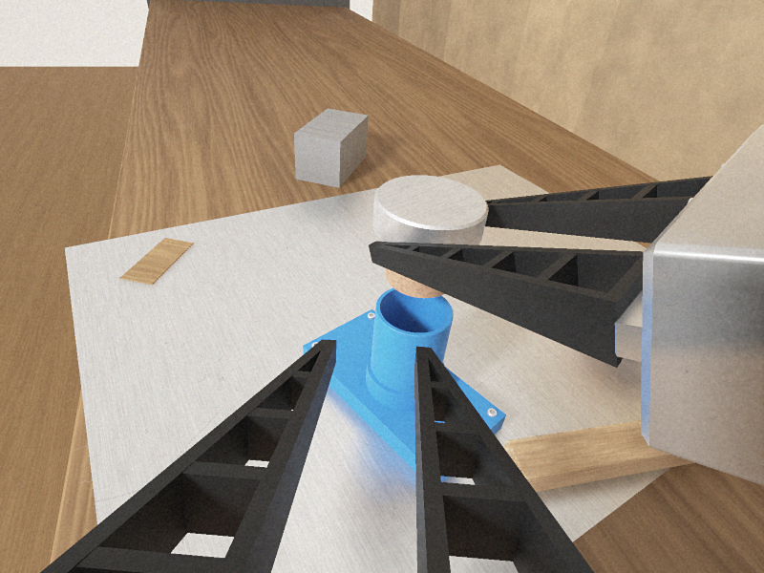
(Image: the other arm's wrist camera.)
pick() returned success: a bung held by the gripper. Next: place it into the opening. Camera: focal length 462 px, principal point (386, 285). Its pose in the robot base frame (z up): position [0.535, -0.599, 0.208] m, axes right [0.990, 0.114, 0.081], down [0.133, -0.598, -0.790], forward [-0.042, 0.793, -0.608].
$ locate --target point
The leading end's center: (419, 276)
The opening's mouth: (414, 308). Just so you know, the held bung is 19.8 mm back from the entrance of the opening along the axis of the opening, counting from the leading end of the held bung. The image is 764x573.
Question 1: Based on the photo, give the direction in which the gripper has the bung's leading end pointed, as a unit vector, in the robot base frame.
[0.00, 0.00, -1.00]
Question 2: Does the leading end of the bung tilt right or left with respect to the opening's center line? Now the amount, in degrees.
0°
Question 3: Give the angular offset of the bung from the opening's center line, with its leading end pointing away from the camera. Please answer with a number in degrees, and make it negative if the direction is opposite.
0
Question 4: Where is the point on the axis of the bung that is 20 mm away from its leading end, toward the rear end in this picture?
(425, 239)
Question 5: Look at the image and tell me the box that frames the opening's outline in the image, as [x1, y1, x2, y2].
[380, 287, 449, 332]
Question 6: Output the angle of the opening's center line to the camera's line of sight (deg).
50
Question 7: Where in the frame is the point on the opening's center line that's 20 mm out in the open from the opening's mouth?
(419, 275)
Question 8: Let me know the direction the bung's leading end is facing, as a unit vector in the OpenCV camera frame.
[-0.08, 0.79, 0.61]
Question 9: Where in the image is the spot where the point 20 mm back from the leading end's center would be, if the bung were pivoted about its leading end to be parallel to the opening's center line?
(425, 239)
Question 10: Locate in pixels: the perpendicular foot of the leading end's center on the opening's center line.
(419, 276)
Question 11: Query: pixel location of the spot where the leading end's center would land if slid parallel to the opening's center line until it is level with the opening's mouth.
(414, 309)
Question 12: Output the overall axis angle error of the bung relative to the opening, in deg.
0
